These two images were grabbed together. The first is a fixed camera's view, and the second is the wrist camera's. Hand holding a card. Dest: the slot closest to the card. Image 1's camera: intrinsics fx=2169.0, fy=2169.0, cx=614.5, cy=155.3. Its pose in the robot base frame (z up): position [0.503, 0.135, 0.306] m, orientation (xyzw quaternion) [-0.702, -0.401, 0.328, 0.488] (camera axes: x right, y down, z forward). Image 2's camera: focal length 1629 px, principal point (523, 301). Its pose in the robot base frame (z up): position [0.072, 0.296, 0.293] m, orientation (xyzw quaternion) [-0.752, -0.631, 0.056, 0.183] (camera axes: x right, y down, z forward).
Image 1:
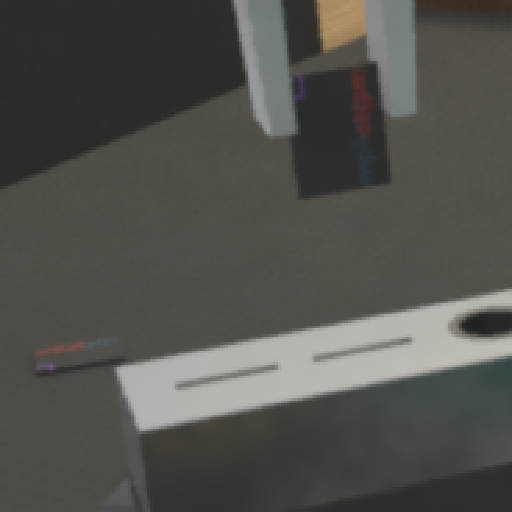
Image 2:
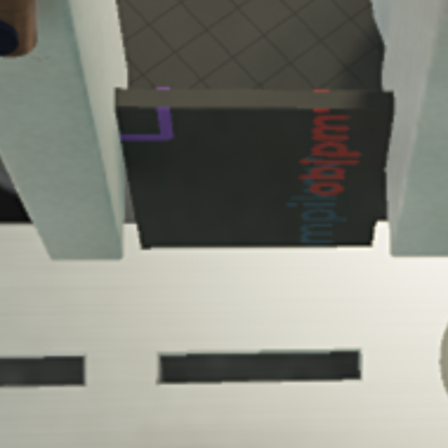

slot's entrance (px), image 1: (362, 349)
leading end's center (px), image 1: (344, 190)
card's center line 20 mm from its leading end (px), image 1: (335, 115)
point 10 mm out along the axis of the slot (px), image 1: (358, 313)
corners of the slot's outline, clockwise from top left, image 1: (312, 356), (408, 336), (412, 341), (315, 361)
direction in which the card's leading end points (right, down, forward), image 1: [0.07, 0.95, 0.31]
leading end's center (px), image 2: (258, 240)
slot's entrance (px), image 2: (260, 366)
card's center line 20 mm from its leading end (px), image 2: (257, 158)
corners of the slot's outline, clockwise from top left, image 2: (159, 353), (359, 350), (360, 378), (159, 382)
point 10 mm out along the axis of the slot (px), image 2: (260, 341)
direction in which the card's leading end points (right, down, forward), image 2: [-0.15, 0.35, 0.93]
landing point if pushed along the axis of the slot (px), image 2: (259, 367)
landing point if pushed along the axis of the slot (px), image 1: (362, 349)
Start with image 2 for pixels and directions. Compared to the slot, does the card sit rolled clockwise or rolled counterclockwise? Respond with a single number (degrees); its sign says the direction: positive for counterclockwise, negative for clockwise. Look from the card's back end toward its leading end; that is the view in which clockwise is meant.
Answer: 0
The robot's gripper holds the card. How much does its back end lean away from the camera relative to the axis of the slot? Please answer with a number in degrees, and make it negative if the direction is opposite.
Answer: 0
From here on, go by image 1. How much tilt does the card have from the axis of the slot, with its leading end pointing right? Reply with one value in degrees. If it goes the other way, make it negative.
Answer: 0
